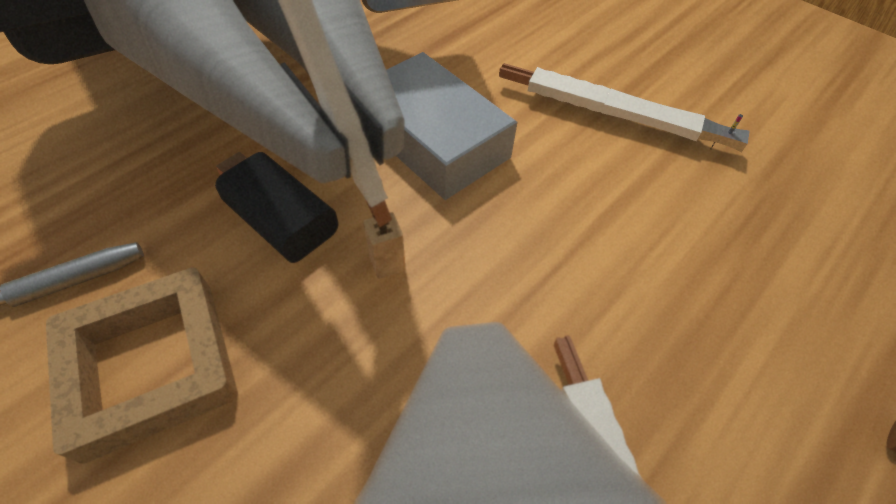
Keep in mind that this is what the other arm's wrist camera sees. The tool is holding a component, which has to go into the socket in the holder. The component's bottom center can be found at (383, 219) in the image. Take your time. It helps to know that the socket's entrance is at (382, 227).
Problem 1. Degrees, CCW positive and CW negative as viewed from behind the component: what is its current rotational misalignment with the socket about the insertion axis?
9°

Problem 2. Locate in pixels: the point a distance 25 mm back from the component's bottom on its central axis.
(354, 150)

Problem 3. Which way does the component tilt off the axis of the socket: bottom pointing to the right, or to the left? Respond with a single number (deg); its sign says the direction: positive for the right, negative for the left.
9

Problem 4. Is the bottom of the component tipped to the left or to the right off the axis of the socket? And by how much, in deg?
9° right

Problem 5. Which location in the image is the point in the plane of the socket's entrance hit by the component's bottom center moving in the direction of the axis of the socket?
(384, 231)

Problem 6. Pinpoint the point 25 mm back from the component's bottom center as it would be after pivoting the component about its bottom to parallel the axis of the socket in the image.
(373, 144)

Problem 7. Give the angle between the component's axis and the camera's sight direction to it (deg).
37

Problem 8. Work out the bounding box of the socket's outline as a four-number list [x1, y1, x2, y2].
[373, 220, 392, 235]

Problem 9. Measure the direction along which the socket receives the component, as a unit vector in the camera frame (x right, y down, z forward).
[-0.03, 0.57, 0.82]

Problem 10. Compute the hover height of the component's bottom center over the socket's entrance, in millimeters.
4.8

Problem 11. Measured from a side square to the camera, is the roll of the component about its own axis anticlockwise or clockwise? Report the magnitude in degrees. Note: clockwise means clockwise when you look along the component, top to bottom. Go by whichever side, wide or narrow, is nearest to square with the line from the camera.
9° anticlockwise

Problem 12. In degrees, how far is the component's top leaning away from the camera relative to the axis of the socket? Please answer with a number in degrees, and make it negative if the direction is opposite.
-2

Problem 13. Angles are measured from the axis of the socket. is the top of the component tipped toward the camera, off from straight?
yes

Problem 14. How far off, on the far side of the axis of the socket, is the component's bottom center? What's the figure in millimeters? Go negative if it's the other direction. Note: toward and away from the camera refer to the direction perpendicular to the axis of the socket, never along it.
-1.1

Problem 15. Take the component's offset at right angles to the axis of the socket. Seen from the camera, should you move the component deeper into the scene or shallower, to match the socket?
Deeper
